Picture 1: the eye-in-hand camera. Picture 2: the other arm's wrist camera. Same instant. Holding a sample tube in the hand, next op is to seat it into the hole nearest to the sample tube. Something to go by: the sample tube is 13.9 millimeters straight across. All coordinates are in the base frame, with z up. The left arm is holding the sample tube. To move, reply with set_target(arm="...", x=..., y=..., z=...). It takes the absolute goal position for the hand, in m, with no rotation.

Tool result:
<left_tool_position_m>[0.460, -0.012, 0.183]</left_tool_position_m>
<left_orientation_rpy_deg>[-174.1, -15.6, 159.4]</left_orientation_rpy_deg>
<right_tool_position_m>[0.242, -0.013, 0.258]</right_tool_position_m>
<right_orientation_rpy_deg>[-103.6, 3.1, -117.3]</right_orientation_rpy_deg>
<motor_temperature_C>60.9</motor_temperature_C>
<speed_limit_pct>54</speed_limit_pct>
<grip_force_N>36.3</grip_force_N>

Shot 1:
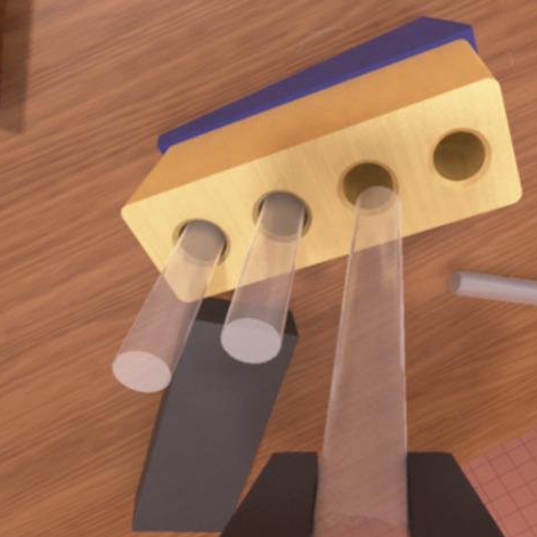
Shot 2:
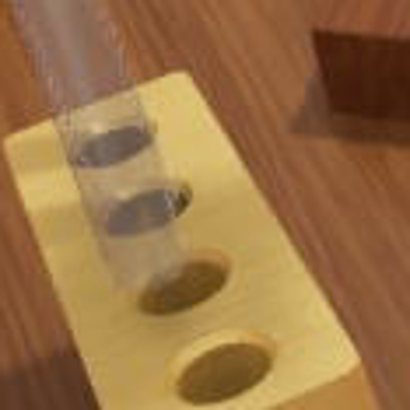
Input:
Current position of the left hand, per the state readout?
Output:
[0.460, -0.012, 0.183]
